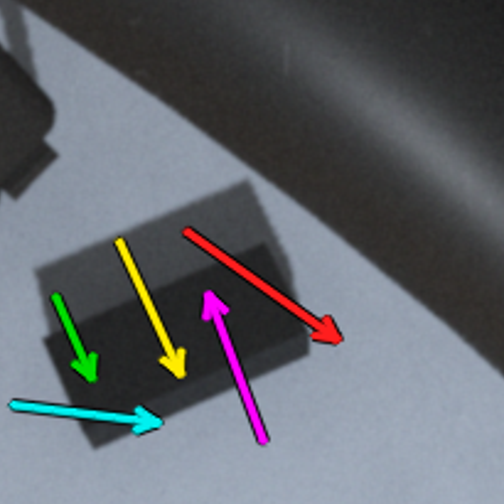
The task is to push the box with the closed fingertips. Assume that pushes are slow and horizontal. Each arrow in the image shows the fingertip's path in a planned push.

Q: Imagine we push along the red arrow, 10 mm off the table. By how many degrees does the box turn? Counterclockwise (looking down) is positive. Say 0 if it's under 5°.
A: -46
